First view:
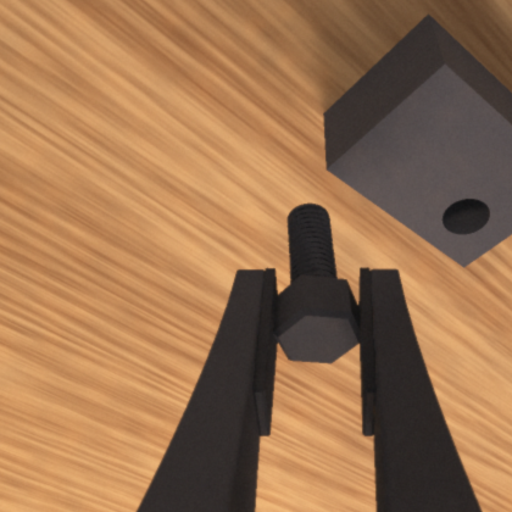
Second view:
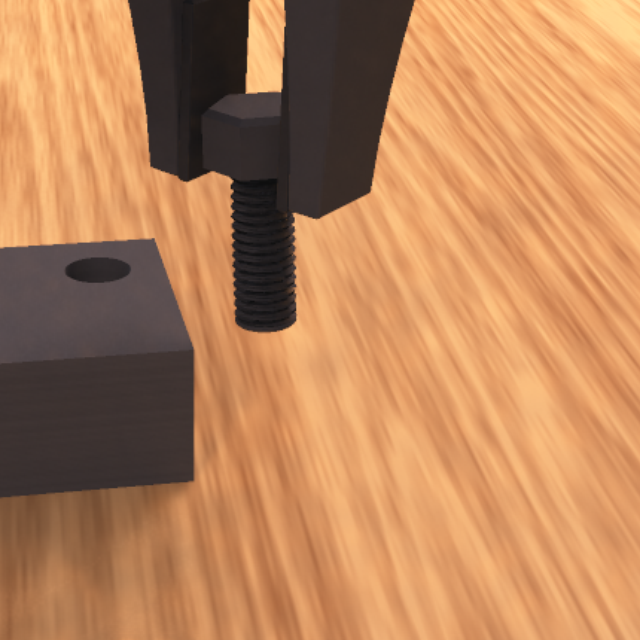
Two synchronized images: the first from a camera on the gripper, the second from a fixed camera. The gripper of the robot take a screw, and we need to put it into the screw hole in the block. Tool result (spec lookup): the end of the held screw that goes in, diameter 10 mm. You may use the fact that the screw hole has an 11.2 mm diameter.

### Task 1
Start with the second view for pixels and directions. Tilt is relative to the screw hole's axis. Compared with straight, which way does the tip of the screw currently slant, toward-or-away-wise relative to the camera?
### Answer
Toward the camera

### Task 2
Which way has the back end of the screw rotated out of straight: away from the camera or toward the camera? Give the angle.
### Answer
Away from the camera, 2°

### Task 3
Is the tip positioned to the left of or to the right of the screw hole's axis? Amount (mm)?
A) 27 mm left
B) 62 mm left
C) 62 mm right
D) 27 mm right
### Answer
D

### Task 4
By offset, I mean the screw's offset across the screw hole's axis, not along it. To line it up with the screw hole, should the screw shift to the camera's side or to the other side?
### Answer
the other side

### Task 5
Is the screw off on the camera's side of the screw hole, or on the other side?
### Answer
the camera's side
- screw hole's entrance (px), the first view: [466, 217]
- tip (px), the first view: [308, 218]
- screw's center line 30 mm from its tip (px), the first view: [317, 319]
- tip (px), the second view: [265, 321]
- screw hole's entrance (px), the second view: [97, 269]
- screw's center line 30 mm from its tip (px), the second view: [260, 137]
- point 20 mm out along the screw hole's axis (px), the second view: [95, 157]
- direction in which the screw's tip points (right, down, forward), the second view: [0.03, 0.97, 0.26]
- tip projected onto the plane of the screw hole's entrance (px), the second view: [265, 329]
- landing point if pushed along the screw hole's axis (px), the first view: [308, 214]
